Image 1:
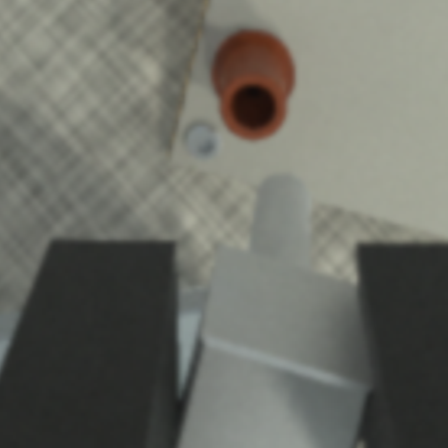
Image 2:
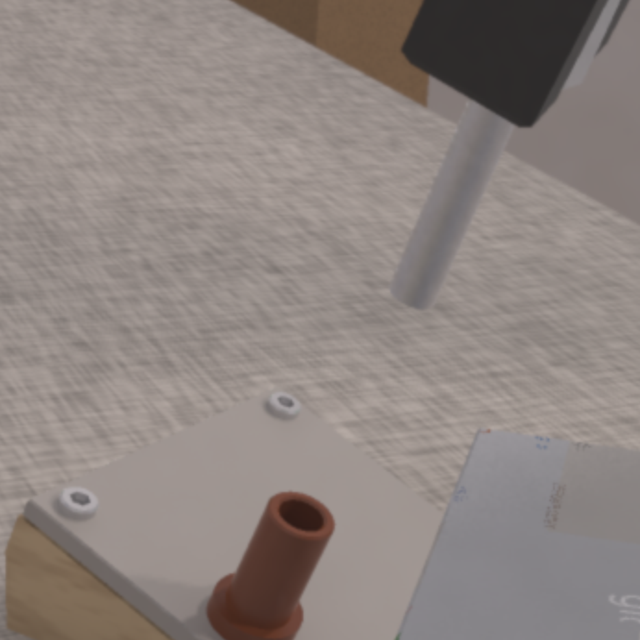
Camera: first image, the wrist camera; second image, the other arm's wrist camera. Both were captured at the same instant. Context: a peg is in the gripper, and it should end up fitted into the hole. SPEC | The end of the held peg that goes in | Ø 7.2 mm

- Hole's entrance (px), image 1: (253, 107)
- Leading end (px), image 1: (283, 200)
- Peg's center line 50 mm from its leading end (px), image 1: (269, 386)
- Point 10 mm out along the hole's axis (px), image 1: (253, 125)
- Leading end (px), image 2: (412, 294)
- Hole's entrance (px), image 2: (302, 513)
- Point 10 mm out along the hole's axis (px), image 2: (325, 466)
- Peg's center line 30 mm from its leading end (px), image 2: (487, 122)
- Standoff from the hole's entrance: 42 mm
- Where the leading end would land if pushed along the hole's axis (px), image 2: (312, 502)
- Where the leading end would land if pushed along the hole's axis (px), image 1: (277, 108)
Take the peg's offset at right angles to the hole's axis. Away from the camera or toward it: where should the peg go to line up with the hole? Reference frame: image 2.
Toward it
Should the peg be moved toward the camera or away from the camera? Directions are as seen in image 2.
toward the camera
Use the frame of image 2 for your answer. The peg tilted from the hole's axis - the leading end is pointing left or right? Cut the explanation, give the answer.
Right
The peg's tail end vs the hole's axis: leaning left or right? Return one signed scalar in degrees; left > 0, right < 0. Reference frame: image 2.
2
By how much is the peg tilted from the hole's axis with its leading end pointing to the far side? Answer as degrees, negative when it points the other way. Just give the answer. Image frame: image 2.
3
